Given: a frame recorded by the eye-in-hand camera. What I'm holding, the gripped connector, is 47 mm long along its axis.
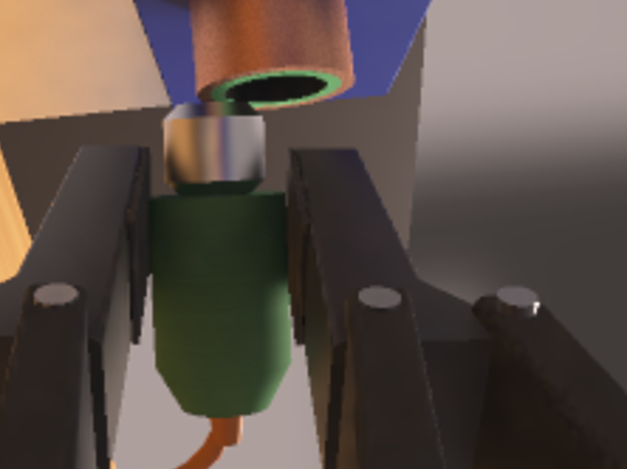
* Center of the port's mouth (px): (275, 89)
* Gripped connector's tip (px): (212, 103)
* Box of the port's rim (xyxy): [224, 74, 327, 103]
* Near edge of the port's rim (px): (276, 75)
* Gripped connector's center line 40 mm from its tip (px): (223, 361)
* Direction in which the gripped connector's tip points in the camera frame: [-0.04, -1.00, -0.04]
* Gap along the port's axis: 1.3 mm
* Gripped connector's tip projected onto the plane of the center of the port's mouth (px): (211, 95)
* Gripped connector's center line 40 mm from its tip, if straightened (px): (236, 366)
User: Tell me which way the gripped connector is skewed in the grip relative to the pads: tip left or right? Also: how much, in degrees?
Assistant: Left, 3 deg
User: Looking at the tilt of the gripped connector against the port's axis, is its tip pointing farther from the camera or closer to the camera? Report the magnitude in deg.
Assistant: Closer, 11 deg
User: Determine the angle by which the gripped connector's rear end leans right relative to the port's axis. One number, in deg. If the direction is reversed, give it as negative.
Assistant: -3
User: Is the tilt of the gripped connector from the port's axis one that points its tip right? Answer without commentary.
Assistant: Yes
